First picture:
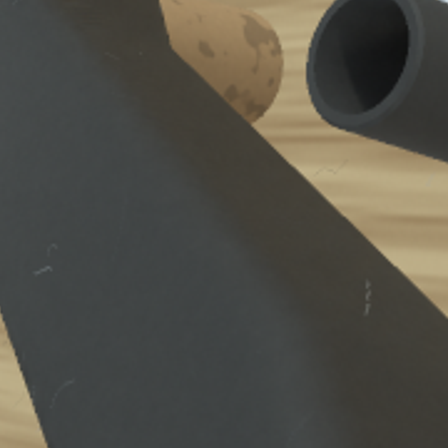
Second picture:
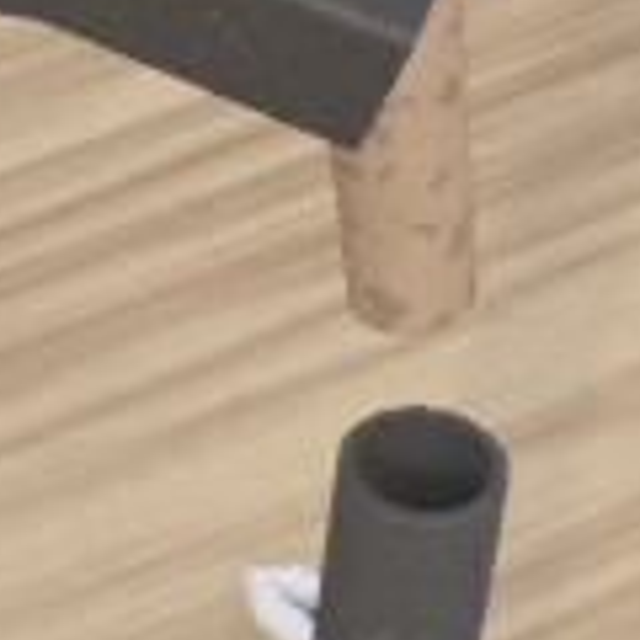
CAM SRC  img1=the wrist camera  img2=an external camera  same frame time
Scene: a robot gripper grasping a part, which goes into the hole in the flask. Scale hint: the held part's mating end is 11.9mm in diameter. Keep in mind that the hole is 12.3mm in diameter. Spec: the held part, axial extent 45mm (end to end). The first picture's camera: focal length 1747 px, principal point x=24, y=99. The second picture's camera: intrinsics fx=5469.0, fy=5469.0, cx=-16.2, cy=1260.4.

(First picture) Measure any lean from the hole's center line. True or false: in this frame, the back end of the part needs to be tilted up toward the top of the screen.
True
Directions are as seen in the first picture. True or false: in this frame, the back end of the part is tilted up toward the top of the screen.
False
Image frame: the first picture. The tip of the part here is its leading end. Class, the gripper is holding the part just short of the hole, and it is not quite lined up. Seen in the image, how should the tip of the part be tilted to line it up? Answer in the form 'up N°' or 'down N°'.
down 6°
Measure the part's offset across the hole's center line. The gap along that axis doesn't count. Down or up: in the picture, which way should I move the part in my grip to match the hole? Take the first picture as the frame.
up
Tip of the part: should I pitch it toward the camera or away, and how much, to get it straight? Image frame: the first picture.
Toward, 9°
